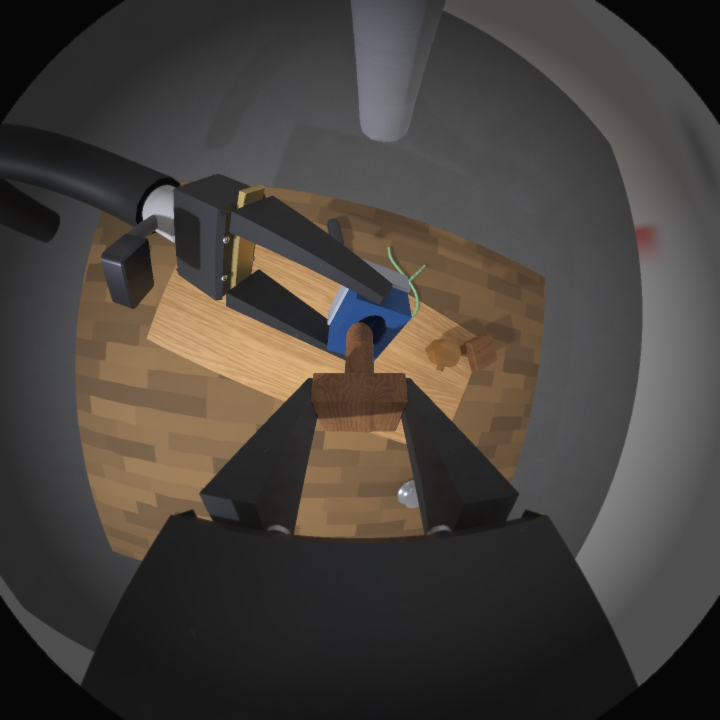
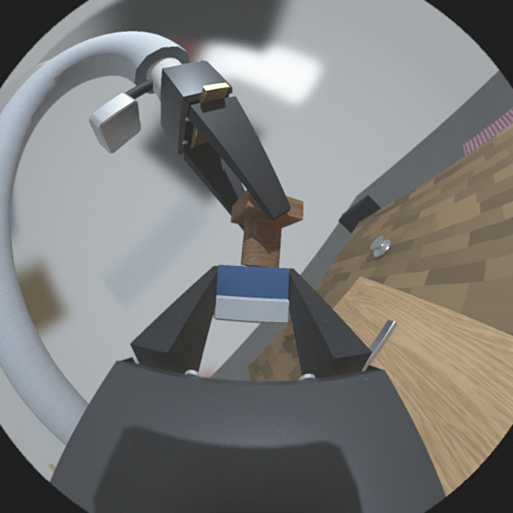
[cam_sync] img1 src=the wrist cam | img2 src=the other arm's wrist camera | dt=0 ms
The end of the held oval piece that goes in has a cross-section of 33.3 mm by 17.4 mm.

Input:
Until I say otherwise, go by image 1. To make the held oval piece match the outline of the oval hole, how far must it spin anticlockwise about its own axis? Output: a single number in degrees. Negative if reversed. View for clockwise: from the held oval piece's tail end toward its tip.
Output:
-24
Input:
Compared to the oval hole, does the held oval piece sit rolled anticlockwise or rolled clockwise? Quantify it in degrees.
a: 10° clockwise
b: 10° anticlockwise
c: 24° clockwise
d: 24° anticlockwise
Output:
d
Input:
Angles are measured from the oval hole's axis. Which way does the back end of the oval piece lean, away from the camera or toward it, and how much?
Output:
Away from the camera, 2 degrees.
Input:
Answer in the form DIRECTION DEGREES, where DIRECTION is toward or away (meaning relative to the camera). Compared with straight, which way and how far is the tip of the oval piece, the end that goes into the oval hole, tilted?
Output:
toward 2
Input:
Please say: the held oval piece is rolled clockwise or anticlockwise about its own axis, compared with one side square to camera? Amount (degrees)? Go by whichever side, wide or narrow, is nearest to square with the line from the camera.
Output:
0°
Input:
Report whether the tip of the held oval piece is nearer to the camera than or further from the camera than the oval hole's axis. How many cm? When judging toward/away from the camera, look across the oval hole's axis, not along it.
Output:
further, 0.33 cm
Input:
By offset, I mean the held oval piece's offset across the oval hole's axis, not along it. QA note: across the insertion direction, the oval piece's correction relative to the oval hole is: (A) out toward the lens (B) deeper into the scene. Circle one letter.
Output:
A
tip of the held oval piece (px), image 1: [359, 338]
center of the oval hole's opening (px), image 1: [366, 334]
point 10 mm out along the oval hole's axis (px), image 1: [366, 347]
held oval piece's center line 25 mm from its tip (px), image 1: [359, 372]
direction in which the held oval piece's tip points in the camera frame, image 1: [0.00, -0.85, 0.53]
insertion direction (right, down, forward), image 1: [0.00, -0.83, 0.56]
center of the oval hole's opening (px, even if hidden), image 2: [254, 267]
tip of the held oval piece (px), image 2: [260, 266]
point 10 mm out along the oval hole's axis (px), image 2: [254, 255]
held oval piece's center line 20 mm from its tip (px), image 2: [262, 242]
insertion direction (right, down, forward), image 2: [-0.05, 0.99, -0.10]
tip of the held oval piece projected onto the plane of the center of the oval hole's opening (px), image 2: [260, 267]
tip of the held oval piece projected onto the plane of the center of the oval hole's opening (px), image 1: [359, 337]
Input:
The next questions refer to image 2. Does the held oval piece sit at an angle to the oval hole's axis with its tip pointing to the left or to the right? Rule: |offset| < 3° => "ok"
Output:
ok
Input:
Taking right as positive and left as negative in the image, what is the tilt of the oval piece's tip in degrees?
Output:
-2°
